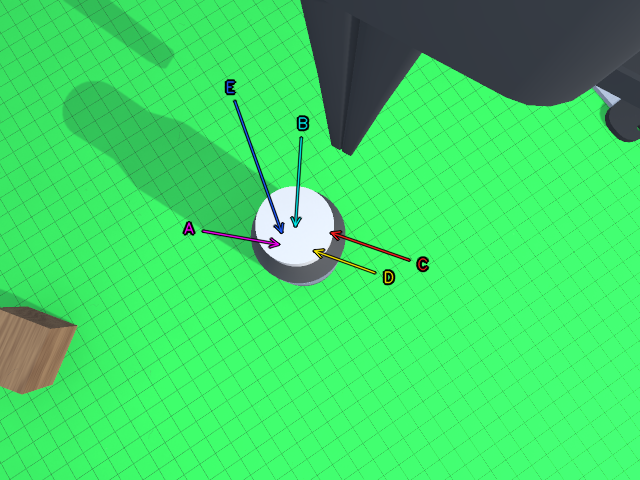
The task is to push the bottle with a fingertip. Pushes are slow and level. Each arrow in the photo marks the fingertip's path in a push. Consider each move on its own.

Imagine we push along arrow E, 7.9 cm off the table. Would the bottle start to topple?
Yes.

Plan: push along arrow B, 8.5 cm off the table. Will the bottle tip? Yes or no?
Yes
